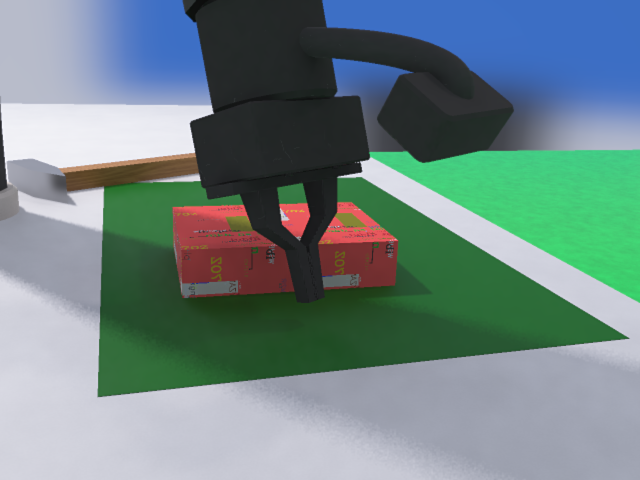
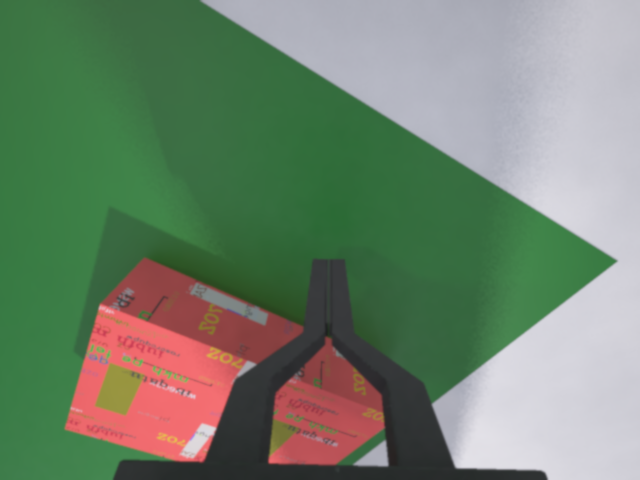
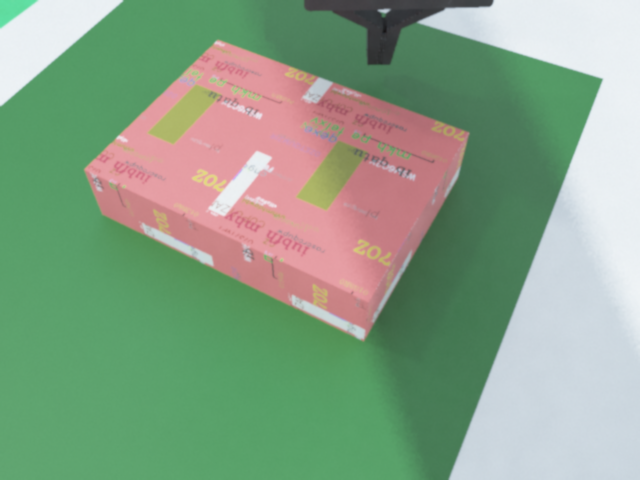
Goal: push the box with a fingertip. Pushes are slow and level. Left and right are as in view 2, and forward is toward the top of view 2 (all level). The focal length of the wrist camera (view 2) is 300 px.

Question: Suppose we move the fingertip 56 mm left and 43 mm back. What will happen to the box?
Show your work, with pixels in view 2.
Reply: The push goes from [328, 266] to [206, 340].
In view 2, it goes mostly left.
The center of mass is at [232, 394].
The push's line passes above the center of mass.
Pushing left, above the center of mass, turns it counterclockwise.
Answer: It slides, and turns counterclockwise by about 20° (seen from above).

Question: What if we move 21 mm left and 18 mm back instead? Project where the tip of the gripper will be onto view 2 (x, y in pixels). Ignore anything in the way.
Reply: [277, 302]

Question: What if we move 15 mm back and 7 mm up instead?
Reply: [328, 308]
